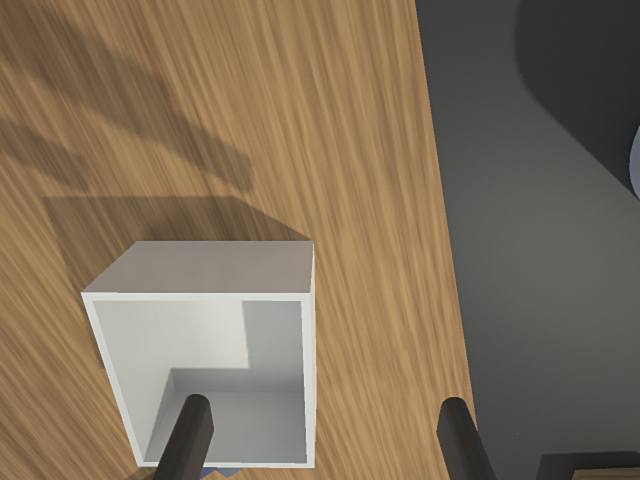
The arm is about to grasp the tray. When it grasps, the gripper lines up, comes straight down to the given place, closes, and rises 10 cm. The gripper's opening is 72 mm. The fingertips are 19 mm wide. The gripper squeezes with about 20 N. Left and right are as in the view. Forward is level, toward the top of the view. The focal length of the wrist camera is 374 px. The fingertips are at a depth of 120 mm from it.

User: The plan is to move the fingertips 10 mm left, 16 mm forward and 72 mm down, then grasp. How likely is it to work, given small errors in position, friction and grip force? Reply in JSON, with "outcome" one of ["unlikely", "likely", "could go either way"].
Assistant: {"outcome": "unlikely"}

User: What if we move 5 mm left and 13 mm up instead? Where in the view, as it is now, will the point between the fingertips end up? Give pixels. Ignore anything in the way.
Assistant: (306, 453)

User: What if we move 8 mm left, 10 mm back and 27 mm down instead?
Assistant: (304, 375)

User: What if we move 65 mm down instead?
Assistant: (325, 300)
